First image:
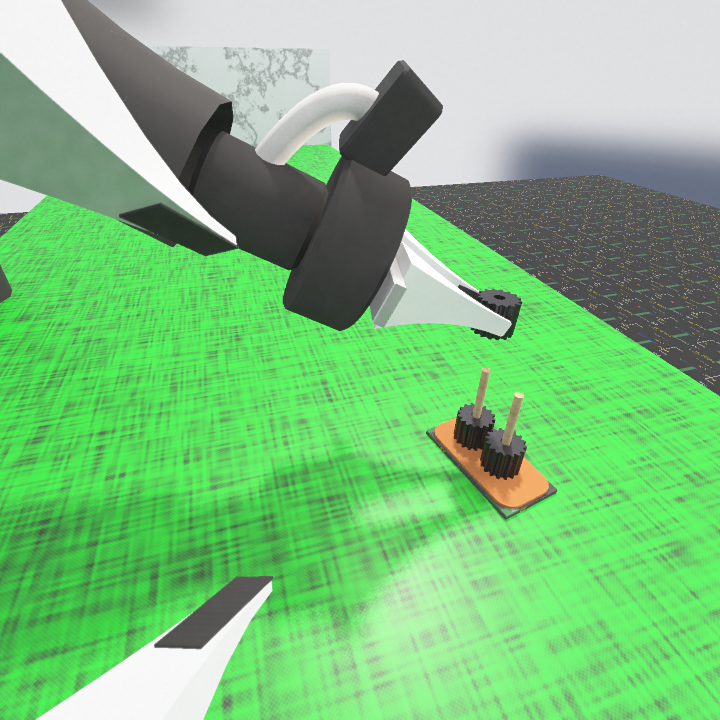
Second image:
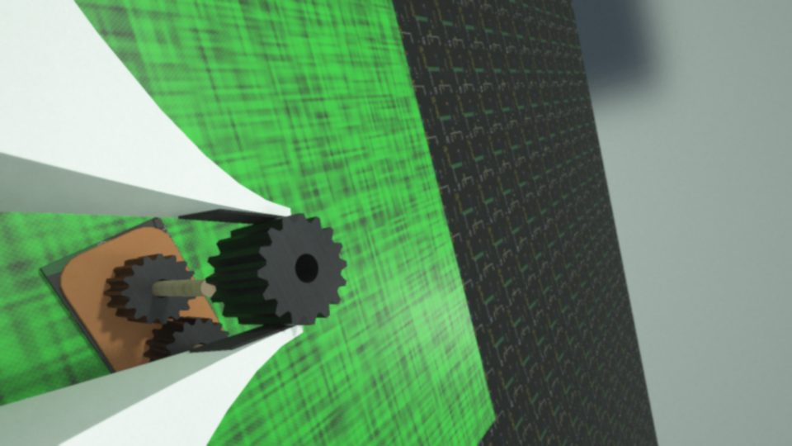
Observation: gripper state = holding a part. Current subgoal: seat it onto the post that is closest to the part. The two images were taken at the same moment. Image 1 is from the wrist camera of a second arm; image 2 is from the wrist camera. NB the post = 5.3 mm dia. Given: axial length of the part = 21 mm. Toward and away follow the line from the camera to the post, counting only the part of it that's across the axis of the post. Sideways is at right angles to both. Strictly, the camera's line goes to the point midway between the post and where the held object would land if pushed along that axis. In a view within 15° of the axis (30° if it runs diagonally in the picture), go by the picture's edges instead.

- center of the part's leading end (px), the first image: [491, 330]
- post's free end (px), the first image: [486, 370]
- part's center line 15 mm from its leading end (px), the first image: [497, 307]
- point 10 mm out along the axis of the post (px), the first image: [489, 356]
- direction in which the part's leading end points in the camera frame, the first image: [-0.06, 0.84, 0.53]
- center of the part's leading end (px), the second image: [253, 274]
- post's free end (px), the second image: [209, 287]
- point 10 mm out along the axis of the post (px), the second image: [225, 287]
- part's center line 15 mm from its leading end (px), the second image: [290, 270]
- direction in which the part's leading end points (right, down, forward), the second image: [-0.78, 0.15, 0.61]
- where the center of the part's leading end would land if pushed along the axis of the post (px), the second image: [205, 277]
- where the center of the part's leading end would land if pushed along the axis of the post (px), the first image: [483, 367]
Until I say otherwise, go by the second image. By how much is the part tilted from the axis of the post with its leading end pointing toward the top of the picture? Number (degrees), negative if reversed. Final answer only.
-2.3
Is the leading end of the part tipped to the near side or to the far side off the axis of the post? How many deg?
2.6° to the near side
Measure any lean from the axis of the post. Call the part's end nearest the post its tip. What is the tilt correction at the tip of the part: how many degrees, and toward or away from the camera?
2.6° away from the camera
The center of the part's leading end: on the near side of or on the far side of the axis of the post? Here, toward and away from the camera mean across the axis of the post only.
near side
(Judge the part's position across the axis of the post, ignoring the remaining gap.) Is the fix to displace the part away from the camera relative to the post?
Yes
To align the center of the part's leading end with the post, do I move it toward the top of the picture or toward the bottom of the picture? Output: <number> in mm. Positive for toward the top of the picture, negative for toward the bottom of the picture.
-3.0
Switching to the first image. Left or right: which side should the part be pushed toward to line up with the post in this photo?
right
